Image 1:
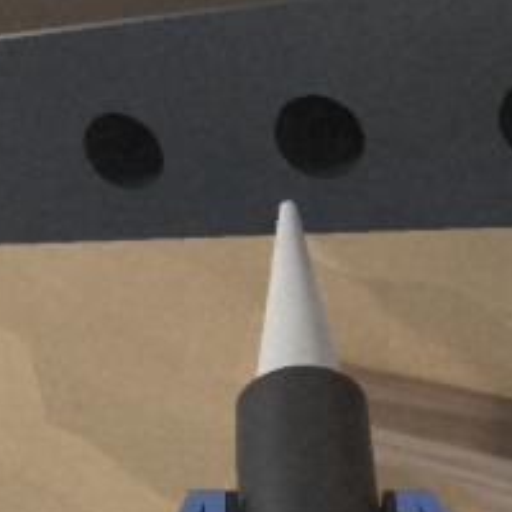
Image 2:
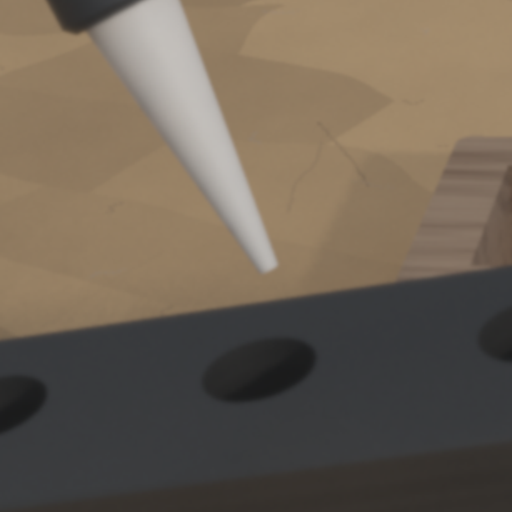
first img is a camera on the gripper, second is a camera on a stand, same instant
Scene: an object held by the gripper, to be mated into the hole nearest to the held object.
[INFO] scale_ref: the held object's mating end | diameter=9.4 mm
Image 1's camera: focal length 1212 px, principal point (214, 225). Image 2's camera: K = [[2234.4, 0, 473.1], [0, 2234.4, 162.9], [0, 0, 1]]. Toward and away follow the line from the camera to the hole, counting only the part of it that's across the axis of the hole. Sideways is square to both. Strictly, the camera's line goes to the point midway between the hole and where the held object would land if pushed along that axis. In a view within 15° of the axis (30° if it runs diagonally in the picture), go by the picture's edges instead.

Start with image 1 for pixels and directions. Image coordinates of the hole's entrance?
(319, 137)
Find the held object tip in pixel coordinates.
(288, 207)
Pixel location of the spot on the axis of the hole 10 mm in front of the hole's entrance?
(293, 179)
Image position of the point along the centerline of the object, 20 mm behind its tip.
(296, 337)
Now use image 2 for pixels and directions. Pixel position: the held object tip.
(268, 269)
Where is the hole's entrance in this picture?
(259, 369)
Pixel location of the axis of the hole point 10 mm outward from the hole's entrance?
(234, 280)
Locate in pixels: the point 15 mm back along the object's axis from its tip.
(195, 132)
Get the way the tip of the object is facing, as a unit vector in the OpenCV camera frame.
[0.45, 0.88, 0.13]
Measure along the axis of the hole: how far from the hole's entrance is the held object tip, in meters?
0.0082 m
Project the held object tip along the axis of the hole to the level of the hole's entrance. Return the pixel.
(288, 341)
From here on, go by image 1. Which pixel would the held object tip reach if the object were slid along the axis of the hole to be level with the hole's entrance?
(309, 172)
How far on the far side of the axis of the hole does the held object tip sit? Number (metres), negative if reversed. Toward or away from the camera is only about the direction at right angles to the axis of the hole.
0.0050
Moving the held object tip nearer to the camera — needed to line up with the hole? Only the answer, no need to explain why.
Yes
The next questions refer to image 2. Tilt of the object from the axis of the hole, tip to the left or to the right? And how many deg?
Right, 13°
